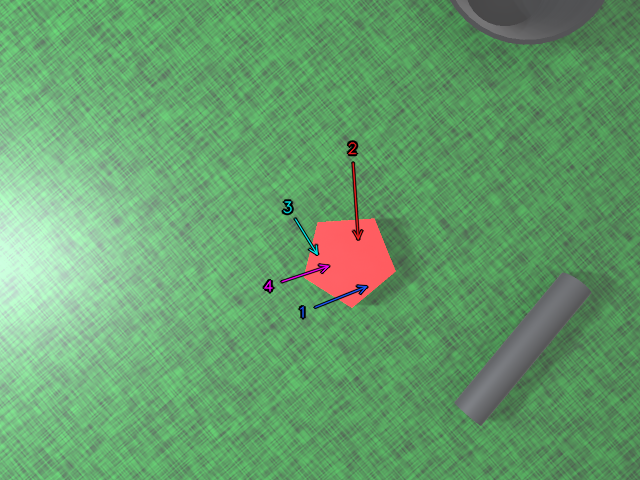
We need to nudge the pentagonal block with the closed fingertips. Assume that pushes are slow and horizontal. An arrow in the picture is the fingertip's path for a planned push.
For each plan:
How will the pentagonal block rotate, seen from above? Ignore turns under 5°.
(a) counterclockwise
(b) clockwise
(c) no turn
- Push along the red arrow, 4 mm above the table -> b
